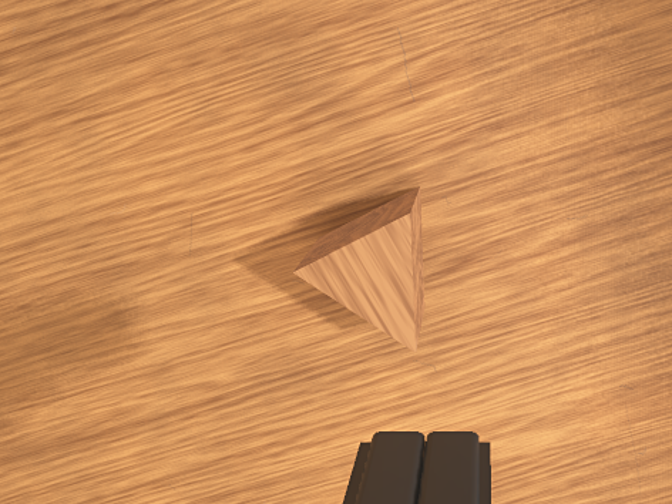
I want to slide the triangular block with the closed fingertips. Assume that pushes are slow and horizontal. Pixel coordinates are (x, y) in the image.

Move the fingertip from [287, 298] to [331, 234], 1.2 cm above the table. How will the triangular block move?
It slides, and turns clockwise by about 40° (seen from above).
